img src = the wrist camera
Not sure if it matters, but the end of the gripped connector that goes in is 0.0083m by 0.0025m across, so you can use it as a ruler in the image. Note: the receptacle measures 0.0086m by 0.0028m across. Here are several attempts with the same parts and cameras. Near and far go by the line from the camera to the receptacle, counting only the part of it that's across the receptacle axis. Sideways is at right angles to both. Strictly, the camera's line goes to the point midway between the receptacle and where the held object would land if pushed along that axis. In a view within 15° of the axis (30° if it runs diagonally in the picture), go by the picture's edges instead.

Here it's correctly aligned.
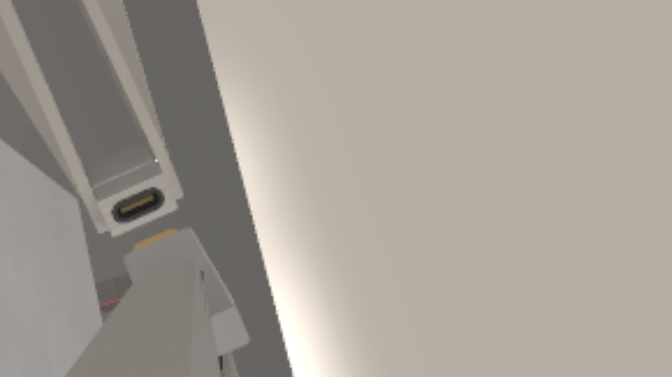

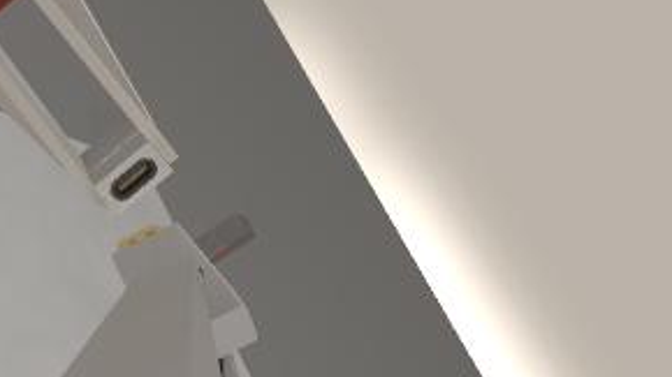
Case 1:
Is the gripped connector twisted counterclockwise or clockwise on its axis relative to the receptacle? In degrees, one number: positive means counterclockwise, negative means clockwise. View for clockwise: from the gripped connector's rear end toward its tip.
-17

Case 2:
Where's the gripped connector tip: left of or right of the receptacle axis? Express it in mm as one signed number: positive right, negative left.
-4.2

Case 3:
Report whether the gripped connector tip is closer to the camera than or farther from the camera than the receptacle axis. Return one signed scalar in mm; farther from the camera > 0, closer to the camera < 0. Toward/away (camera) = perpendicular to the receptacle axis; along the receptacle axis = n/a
0.9
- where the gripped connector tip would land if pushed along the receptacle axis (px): [116, 193]

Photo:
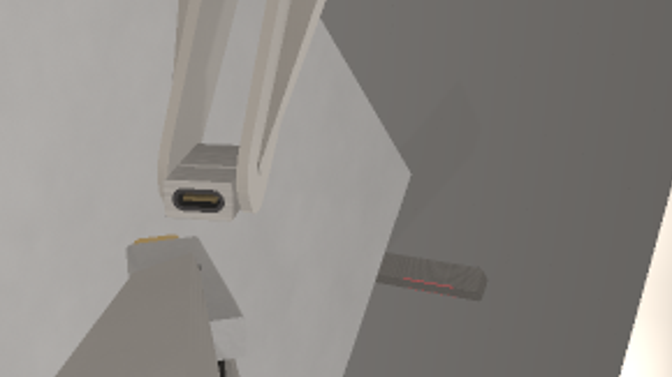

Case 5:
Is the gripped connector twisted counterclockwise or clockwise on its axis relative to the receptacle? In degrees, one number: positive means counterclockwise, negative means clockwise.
1

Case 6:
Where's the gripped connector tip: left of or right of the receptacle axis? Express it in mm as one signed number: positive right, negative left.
-0.3

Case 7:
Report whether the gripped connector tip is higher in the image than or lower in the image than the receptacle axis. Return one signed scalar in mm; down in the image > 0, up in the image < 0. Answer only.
-1.6
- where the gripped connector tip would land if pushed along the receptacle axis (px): [196, 192]
